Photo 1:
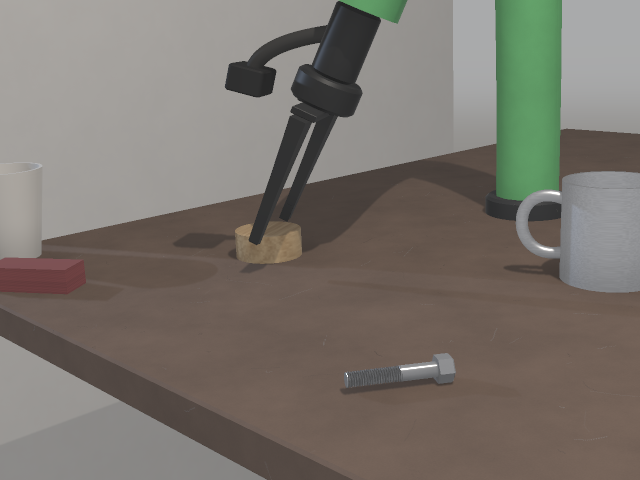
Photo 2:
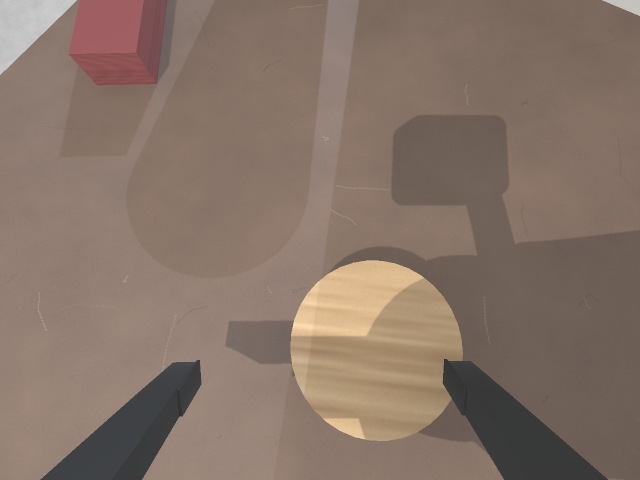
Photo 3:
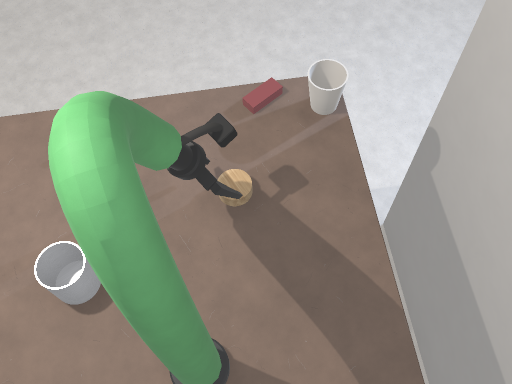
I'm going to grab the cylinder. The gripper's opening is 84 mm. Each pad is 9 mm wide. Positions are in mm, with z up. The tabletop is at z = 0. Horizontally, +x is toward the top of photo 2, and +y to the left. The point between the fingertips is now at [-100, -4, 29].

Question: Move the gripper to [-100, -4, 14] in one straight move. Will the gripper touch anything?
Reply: Yes
